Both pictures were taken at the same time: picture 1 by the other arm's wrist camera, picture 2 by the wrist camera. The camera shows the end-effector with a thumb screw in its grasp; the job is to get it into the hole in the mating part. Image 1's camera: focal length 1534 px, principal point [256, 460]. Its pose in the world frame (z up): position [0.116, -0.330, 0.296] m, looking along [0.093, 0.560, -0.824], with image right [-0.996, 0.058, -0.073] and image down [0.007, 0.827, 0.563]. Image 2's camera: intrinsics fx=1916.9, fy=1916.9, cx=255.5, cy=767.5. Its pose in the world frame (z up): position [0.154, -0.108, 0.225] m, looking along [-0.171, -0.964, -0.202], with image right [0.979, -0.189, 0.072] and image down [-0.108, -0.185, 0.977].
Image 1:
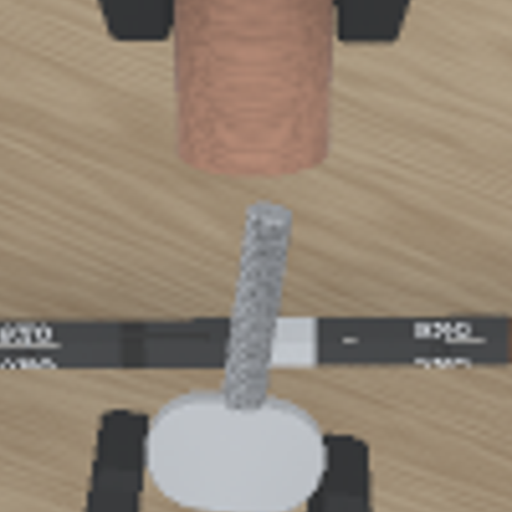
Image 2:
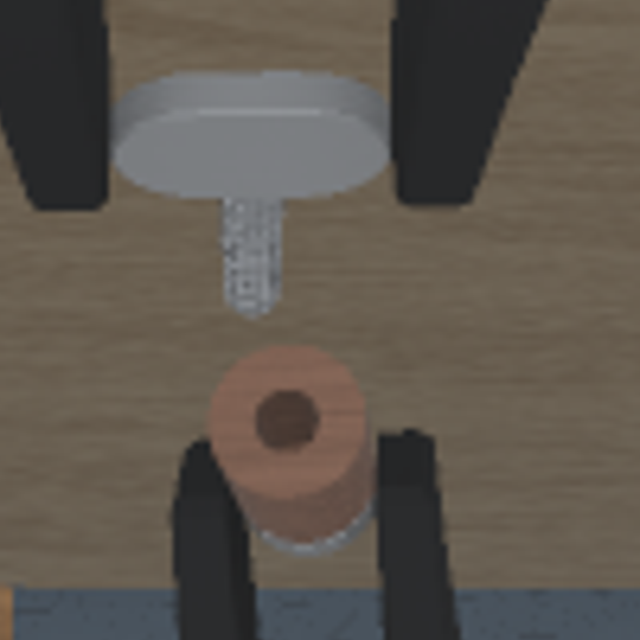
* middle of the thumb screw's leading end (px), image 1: [270, 210]
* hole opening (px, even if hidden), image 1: [252, 150]
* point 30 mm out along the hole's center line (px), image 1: [250, 424]
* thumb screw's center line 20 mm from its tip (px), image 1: [246, 380]
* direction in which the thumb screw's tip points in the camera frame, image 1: [0.13, -0.86, -0.50]
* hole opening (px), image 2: [286, 420]
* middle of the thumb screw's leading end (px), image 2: [252, 290]
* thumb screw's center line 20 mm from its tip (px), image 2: [251, 194]
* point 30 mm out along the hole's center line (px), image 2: [244, 301]
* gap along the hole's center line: 9.6 mm
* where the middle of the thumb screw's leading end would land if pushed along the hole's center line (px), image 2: [265, 328]
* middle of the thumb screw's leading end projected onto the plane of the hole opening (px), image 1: [271, 121]
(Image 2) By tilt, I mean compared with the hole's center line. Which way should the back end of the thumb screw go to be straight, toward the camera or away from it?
Away from the camera, by 2°.
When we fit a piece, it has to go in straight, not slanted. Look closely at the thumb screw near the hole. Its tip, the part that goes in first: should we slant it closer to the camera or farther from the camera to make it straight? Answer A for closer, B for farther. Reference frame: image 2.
A
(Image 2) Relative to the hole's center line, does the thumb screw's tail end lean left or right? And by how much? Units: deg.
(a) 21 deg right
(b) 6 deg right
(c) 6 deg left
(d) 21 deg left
b
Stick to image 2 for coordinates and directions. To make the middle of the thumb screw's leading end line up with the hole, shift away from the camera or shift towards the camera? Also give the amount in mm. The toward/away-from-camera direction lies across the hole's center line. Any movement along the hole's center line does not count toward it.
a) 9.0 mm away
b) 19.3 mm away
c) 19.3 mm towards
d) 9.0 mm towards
d
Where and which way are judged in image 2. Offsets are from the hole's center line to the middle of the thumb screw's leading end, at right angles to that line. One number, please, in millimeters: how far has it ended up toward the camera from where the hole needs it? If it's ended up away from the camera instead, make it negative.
-9.0 mm
